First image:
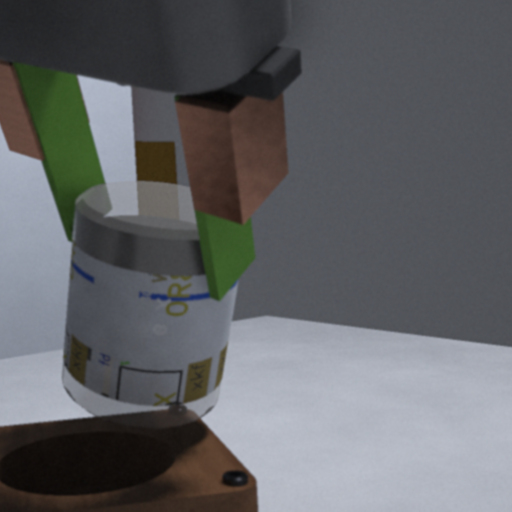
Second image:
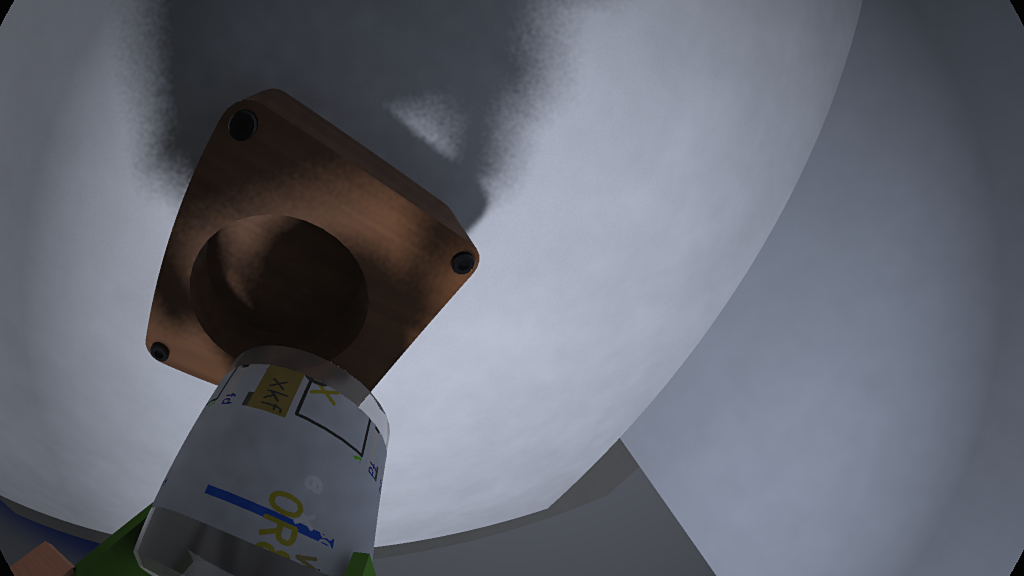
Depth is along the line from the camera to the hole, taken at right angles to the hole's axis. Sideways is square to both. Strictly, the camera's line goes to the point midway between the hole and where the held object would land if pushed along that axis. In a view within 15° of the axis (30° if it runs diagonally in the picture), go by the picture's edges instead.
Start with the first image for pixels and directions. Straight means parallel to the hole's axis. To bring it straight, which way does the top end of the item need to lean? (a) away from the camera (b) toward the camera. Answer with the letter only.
a
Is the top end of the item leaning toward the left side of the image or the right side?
Right side
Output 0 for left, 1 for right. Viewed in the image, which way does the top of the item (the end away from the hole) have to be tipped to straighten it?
0
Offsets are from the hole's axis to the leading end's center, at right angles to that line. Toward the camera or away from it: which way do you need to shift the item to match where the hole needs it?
Toward
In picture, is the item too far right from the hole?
Yes
